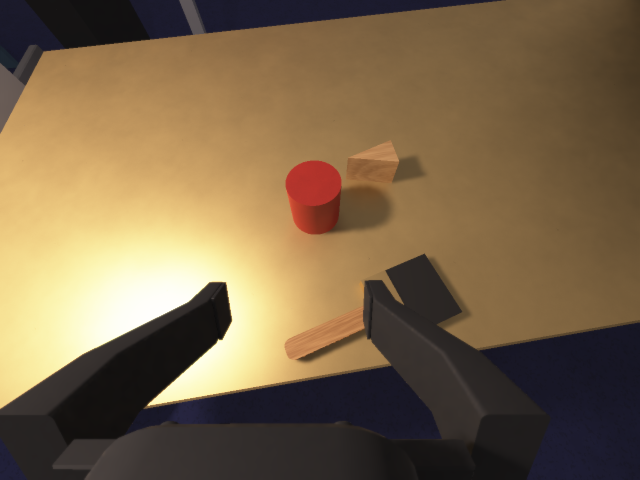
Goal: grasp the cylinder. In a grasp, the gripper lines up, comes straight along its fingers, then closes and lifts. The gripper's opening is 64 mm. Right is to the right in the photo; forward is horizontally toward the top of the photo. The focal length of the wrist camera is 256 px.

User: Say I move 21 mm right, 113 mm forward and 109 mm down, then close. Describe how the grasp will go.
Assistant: A finger hits the cylinder on the way in.
